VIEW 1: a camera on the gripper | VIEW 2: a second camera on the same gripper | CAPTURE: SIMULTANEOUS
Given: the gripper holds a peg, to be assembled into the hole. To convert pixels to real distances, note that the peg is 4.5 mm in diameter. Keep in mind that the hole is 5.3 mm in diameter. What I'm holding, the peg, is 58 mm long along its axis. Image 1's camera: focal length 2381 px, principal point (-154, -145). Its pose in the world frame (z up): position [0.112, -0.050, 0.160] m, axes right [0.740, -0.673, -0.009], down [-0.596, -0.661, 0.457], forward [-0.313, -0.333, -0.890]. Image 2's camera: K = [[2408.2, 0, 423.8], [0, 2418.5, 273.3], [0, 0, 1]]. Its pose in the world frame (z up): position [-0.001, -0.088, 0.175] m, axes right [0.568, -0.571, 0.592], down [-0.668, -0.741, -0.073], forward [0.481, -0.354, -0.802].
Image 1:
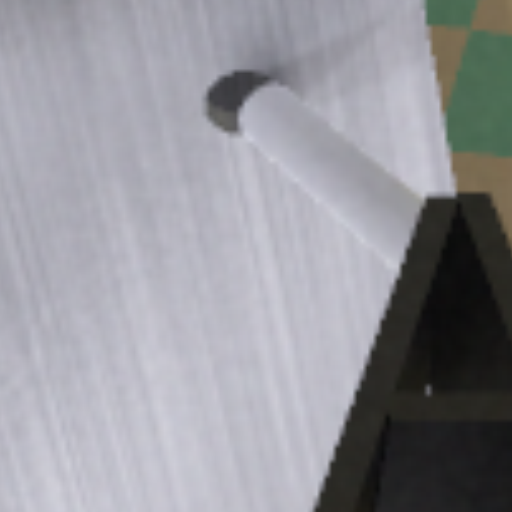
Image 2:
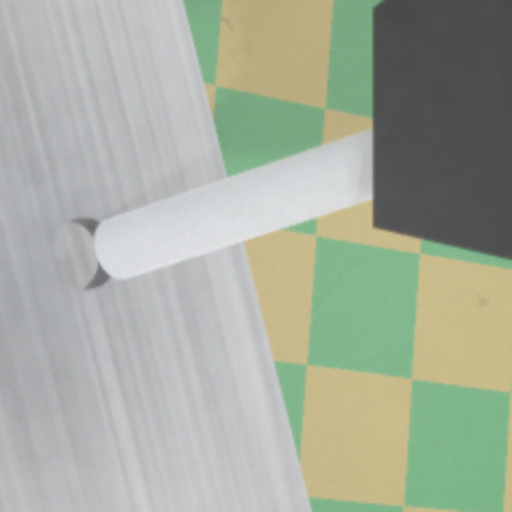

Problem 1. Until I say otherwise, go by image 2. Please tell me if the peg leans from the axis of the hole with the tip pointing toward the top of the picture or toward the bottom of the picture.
down
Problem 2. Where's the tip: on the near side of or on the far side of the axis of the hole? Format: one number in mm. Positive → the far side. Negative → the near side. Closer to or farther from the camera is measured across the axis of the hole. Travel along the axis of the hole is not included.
1.6
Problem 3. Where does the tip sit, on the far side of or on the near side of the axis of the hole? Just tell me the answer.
far side
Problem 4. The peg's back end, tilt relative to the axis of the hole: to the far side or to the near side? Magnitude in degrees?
19° to the far side
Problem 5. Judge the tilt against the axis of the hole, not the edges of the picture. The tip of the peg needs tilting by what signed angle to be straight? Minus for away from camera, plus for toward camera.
-19°
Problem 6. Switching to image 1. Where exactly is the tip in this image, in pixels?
(268, 114)
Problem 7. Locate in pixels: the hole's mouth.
(242, 102)
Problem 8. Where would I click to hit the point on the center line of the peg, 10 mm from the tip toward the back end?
(337, 173)
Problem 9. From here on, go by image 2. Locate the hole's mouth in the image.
(85, 253)
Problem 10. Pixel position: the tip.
(116, 249)
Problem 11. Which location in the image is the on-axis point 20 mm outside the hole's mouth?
(231, 229)
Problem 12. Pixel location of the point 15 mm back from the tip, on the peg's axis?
(272, 196)
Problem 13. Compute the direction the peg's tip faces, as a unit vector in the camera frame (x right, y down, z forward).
[-0.79, 0.23, 0.57]
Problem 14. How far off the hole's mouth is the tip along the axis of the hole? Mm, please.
1.8 mm
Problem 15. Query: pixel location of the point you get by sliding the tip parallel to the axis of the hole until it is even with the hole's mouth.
(104, 251)
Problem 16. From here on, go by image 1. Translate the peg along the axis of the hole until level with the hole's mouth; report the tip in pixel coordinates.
(264, 100)
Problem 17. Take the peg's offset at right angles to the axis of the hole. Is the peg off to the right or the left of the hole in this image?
The right
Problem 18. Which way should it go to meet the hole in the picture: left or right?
Left
